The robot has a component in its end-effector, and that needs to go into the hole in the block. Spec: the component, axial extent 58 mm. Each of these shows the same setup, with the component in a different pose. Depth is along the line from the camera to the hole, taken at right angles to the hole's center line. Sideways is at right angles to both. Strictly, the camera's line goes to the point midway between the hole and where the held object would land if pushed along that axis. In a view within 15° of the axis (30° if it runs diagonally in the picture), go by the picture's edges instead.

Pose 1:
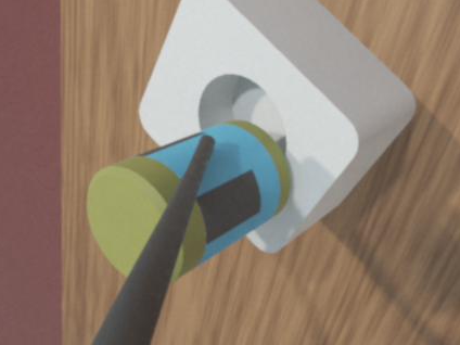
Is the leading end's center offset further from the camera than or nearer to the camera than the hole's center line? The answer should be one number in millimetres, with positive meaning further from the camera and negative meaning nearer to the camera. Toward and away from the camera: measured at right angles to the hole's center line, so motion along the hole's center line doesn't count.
4.2

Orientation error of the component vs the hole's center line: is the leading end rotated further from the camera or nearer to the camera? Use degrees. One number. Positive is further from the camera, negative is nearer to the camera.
1.5

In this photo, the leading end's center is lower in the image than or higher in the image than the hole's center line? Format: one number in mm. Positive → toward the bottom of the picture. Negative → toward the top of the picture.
14.6

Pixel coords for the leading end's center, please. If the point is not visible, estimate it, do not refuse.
x=250, y=169

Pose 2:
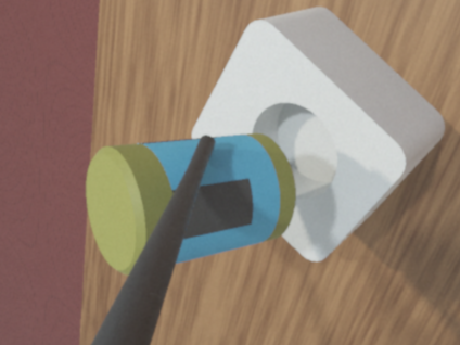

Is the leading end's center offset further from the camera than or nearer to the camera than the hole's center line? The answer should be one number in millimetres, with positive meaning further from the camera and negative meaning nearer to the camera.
-3.1

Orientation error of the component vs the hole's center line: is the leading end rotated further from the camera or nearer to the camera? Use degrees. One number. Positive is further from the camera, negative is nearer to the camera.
-10.4

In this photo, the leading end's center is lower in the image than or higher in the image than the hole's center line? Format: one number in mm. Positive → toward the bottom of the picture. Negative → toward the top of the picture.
5.7

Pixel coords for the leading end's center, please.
x=265, y=186

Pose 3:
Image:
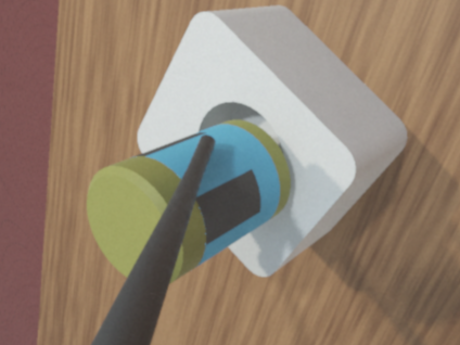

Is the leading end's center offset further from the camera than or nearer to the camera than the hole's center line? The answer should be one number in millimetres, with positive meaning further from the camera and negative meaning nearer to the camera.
-3.4

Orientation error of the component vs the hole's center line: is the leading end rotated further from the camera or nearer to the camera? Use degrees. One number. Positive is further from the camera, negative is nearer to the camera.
-2.1

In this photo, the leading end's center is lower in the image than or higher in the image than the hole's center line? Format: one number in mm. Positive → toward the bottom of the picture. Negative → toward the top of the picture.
6.3

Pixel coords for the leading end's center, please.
x=250, y=169

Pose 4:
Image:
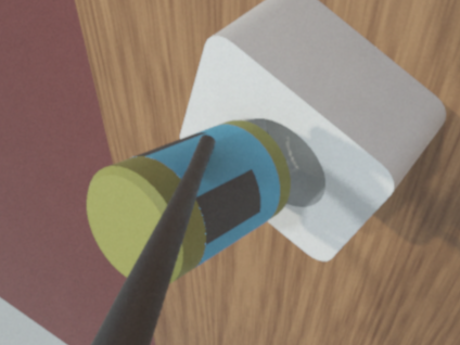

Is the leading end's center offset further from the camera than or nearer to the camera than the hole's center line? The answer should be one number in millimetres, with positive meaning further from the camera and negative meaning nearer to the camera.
2.1

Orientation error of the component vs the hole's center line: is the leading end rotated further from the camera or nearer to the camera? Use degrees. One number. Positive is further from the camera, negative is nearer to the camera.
13.5

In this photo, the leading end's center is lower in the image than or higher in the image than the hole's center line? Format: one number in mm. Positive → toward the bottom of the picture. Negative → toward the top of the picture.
-6.4

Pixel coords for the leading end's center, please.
x=250, y=169
